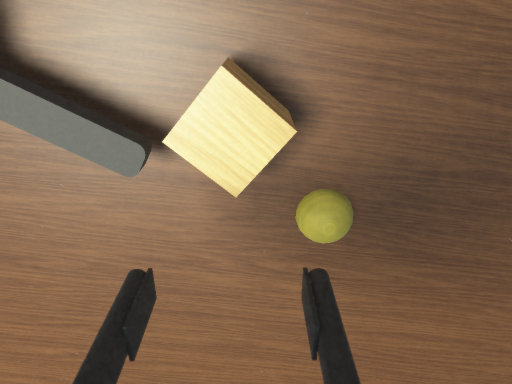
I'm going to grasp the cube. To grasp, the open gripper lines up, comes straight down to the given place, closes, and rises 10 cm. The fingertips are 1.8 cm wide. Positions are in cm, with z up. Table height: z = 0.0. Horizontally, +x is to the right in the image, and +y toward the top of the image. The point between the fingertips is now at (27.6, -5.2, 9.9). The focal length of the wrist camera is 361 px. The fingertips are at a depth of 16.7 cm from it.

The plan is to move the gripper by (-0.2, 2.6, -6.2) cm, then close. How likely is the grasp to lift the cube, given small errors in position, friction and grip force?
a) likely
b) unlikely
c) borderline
b

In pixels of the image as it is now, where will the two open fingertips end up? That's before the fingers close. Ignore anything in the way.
(172, 179) and (287, 179)

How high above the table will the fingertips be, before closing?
3.7 cm

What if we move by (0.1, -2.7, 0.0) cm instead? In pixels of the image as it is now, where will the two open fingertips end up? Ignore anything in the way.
(163, 327) and (301, 326)

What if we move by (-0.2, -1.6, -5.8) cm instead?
(178, 243) and (286, 243)

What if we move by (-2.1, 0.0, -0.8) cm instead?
(114, 272) and (255, 271)

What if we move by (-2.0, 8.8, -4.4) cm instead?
(112, 72) and (257, 72)
